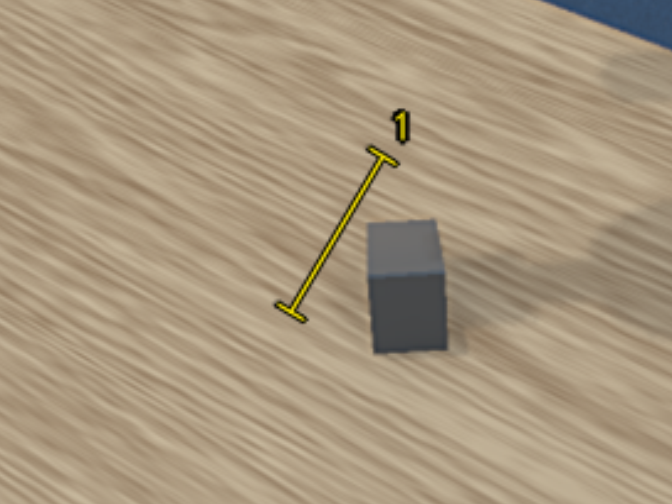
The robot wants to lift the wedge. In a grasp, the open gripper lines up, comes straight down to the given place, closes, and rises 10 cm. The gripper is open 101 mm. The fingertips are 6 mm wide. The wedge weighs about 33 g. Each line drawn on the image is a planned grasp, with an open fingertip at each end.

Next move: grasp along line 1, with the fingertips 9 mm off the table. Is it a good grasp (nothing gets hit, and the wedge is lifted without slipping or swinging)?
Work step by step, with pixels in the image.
Open fingertips: [290, 312] and [382, 156]
Way in: clear.
Between the pads: nothing. They close 7 mm to the side of it.
Answer: No.
